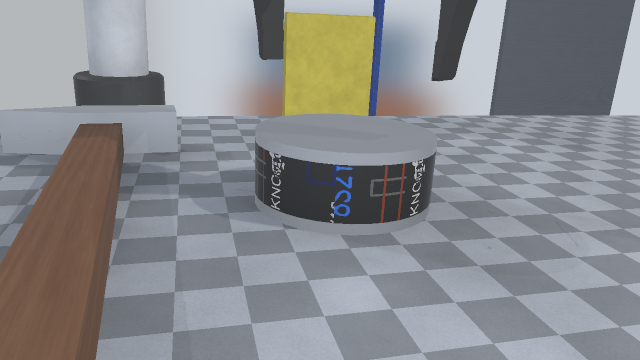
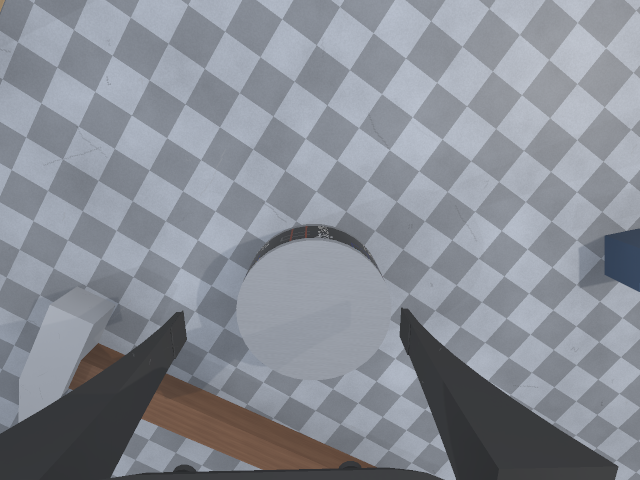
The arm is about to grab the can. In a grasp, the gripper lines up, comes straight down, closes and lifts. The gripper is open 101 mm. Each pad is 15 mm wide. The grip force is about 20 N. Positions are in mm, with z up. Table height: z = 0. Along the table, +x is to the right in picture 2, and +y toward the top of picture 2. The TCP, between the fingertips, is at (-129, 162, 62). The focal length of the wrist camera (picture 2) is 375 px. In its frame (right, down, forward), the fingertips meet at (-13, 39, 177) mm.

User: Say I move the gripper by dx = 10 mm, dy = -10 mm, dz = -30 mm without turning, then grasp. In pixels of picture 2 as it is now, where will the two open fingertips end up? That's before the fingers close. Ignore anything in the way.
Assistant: (222, 313) and (404, 310)

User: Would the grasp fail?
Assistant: No.
